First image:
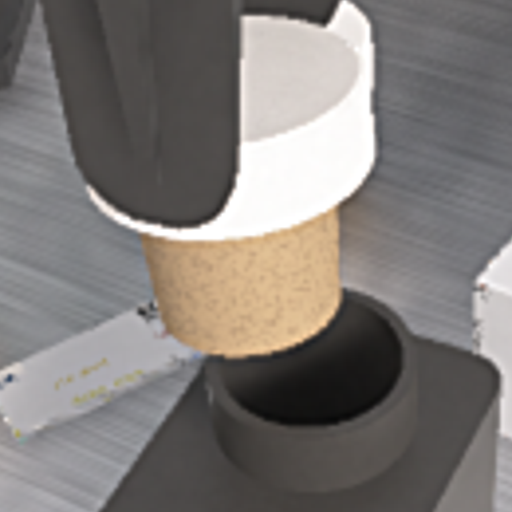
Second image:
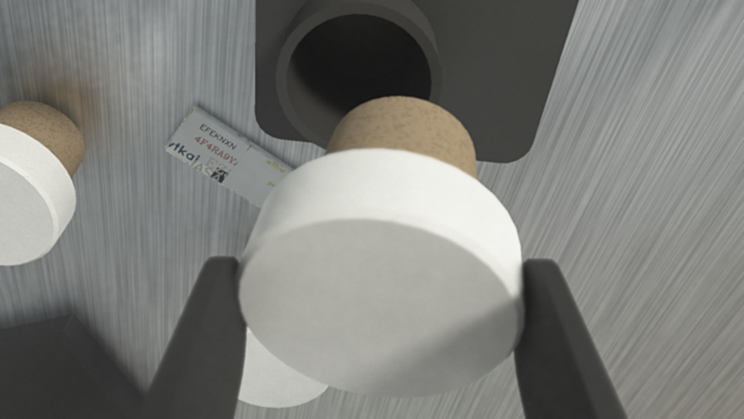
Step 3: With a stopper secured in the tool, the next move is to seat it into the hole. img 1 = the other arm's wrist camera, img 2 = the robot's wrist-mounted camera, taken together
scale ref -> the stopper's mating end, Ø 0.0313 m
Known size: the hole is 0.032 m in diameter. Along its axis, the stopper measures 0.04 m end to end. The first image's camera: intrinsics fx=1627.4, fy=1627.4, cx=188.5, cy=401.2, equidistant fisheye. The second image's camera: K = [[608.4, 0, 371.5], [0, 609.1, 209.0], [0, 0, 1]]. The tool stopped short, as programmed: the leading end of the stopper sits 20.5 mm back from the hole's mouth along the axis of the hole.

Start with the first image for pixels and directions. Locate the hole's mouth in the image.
(311, 358)
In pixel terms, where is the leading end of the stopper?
(249, 300)
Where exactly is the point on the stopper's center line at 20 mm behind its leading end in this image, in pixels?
(234, 194)
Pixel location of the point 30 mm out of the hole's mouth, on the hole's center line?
(302, 227)
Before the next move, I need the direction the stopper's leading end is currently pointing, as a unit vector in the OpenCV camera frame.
[0.14, 0.77, 0.62]
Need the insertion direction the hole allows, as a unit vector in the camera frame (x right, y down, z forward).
[0.10, 0.67, 0.73]
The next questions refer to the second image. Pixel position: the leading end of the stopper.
(401, 160)
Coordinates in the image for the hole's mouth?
(358, 85)
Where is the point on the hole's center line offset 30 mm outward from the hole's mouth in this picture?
(354, 158)
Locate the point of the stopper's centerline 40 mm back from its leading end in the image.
(375, 319)
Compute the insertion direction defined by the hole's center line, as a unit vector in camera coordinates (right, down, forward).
[0.01, -0.60, 0.80]
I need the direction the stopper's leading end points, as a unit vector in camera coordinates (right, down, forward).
[0.13, -0.66, 0.74]
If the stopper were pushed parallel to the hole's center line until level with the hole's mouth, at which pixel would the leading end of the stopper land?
(398, 112)
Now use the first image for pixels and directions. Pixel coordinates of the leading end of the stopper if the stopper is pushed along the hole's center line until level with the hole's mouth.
(258, 387)
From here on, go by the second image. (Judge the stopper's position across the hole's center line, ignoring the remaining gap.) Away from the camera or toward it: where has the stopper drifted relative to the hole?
Away from it
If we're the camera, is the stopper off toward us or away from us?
away from us
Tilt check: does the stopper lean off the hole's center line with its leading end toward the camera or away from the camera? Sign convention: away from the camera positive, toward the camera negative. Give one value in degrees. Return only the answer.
-5
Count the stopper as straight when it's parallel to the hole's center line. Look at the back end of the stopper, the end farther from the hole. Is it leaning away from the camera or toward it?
Away
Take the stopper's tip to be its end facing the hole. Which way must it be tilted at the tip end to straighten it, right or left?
left
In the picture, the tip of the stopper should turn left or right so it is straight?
left
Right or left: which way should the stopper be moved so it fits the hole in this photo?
left
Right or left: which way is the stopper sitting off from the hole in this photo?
right
